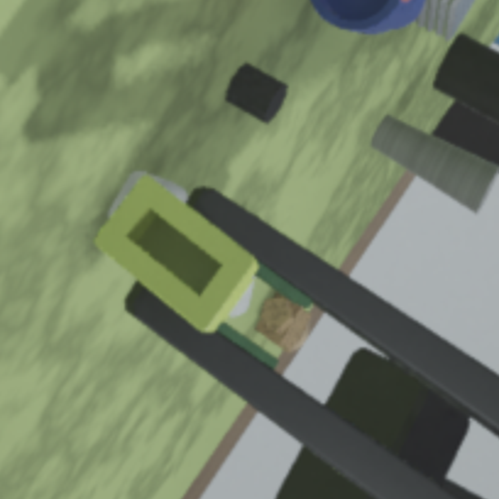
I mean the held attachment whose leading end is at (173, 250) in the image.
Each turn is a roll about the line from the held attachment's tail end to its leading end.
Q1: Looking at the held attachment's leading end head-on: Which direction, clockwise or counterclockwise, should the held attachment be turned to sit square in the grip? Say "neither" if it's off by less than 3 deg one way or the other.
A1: Counterclockwise
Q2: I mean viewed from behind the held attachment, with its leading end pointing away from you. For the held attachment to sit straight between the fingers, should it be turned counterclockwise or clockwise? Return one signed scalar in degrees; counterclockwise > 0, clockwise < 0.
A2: -5
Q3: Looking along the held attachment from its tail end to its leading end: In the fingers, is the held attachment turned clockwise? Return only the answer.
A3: No
